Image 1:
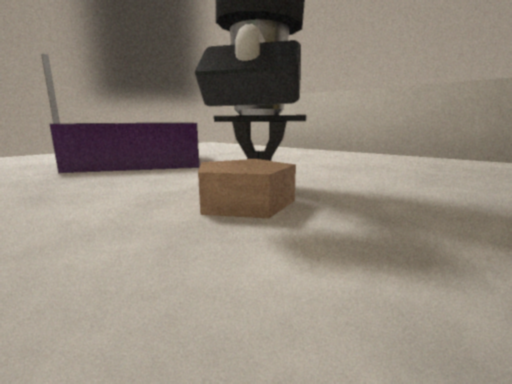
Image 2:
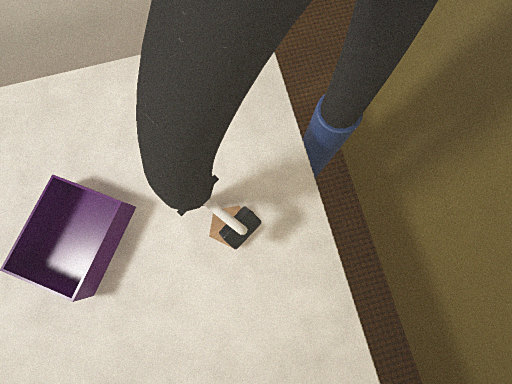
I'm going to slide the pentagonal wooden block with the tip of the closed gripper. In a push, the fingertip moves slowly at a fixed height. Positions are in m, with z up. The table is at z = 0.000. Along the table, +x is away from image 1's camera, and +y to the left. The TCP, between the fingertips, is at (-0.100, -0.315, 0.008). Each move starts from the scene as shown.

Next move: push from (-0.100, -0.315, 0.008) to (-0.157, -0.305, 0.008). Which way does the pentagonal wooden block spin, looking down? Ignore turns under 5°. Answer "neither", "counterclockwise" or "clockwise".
neither

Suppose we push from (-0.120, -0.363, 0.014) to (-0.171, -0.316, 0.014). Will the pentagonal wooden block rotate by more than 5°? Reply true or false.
true

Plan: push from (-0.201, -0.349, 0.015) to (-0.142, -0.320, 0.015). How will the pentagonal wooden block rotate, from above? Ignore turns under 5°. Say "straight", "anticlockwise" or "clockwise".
anticlockwise

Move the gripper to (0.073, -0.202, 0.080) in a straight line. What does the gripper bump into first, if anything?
The tray

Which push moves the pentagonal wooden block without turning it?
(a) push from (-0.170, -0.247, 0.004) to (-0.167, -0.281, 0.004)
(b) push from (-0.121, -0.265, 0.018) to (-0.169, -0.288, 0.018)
(a)

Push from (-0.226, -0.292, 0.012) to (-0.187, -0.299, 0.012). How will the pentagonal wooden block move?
It slides along with almost no turn.

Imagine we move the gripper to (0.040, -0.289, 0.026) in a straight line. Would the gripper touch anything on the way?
No

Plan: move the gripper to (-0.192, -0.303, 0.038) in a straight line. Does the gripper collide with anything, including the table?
Yes.

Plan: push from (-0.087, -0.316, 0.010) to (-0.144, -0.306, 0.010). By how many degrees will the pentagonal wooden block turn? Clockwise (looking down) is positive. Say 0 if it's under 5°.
0
